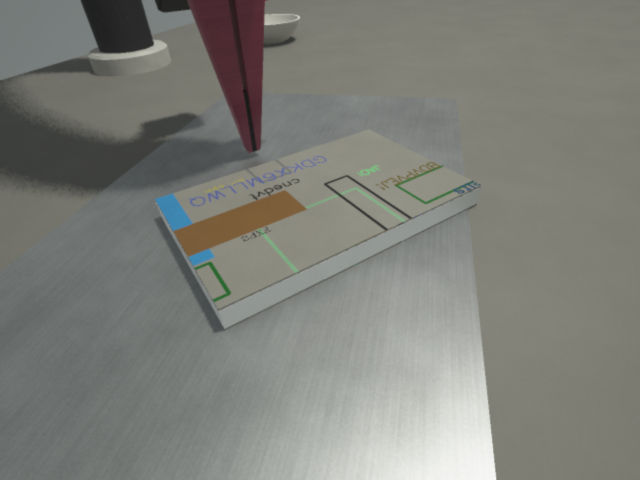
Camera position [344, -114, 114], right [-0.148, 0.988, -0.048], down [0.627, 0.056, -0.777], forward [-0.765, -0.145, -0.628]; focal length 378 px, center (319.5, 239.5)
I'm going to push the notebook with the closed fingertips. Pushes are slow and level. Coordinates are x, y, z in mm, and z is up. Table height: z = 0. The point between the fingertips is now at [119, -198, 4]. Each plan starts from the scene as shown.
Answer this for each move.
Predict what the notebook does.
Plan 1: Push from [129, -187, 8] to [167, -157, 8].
It slides along with almost no turn.
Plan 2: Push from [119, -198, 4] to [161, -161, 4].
It slides along with almost no turn.
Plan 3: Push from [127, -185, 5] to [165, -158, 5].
It slides along with almost no turn.
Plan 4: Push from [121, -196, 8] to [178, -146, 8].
It slides along with almost no turn.
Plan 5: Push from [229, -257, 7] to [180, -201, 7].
It slides, and turns clockwise by about 10° (seen from above).
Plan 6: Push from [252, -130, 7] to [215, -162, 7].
It slides, and turns clockwise by about 15° (seen from above).
